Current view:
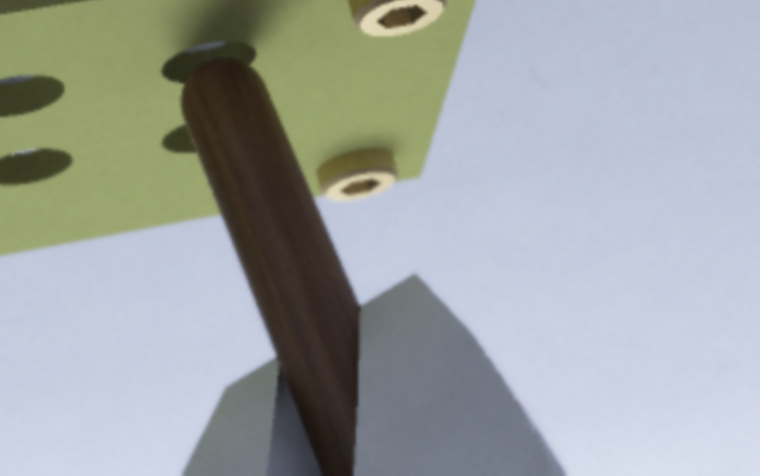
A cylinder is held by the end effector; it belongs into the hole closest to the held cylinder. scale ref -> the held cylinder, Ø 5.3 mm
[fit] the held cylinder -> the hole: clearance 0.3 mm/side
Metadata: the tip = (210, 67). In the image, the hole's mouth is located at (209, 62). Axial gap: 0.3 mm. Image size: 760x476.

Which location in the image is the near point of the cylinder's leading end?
(207, 56)

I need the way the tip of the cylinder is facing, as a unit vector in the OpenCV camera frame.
[-0.37, -0.70, 0.61]

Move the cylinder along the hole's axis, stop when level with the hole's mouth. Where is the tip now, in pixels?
(209, 63)

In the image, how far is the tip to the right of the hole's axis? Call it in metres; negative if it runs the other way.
0.0000

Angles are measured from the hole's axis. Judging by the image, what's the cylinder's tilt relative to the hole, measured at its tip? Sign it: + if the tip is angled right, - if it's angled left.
-9°

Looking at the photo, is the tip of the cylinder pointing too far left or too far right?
It's pointing too far left.

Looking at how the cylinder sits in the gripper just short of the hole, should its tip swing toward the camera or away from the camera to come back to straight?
Its tip should swing 9° toward the camera.
